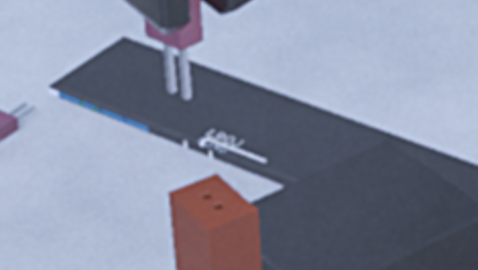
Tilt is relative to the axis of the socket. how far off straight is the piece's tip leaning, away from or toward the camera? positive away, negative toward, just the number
-6°

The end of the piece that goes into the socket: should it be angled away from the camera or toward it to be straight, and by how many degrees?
Away from the camera, 6°

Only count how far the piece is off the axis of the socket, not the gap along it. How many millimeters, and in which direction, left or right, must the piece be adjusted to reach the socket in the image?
2.9 mm, right

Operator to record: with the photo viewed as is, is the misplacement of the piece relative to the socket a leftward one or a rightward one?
Leftward

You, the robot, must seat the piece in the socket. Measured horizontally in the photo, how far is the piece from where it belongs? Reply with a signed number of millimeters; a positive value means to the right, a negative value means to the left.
-2.9 mm

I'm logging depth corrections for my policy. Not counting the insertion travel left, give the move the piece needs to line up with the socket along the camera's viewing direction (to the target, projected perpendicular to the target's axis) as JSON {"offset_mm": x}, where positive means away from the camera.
{"offset_mm": -5.5}
